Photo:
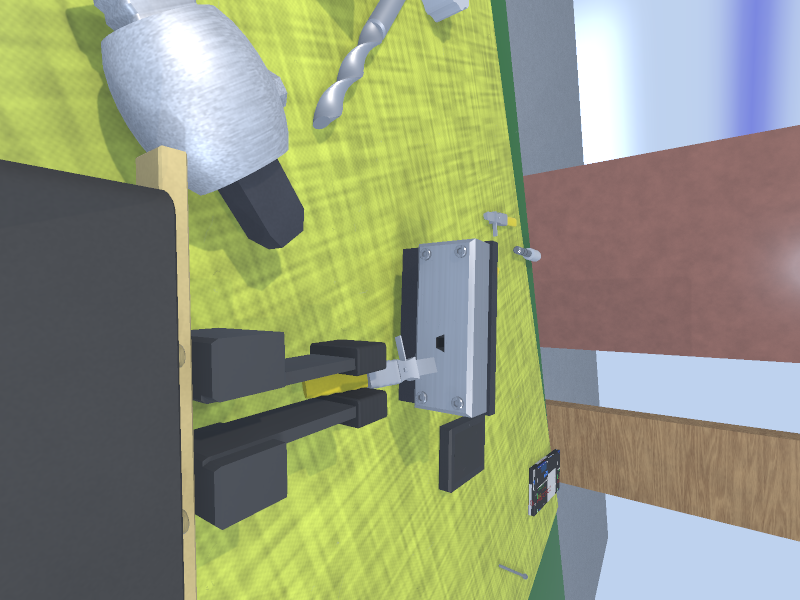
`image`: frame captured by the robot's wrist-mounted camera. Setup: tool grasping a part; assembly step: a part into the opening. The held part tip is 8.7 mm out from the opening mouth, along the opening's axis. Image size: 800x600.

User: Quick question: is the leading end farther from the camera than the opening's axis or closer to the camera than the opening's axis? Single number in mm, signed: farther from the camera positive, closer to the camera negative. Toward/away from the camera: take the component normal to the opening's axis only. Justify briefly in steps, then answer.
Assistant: Leading end at (433, 365), opening at (440, 342)
Gap along the axis ≈ 8.7 mm
Pushed straight in, it lands at (443, 363)
Its miss has a component of 1.1 px closer to the camera
Scale that way ≈ 2.02 px/mm
Offset = 1.1 / 2.02 = 0.5 mm
Answer: -0.5

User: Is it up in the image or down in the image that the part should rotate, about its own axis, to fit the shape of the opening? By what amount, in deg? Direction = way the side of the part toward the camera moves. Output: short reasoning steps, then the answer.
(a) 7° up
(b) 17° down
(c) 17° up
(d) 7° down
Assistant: Across its leading end, its midline runs from (431, 358) to (434, 372)
Matched to the opening, that would run from (433, 358) to (433, 372)
So it's rolled about 17° up in the image
Answer: b

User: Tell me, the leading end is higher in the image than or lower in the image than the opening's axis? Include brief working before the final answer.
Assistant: Leading end at (433, 365), opening at (440, 342)
Gap along the axis ≈ 8.7 mm
Pushed straight in, it lands at (443, 363)
Its miss has a component of 21.1 px down in the image
Scale that way ≈ 2.35 px/mm
Offset = 21.1 / 2.35 = 9.0 mm
Answer: Lower

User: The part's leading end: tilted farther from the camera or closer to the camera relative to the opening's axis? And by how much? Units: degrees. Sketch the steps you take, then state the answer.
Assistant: Leading end at (433, 365)
50 mm back along its center line: (330, 383)
If it were straight, that would be at (350, 376)
The difference has a component of 22.3 px farther from the camera
At about 2.27 px/mm, that's 22.3 / 2.27 = 9.8 mm
Its rear end leans asin(9.8 / 50) = 11° that way, so its leading end points closer to the camera
Answer: 11° closer

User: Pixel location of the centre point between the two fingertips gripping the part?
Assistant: (362, 376)

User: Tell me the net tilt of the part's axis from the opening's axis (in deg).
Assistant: 11
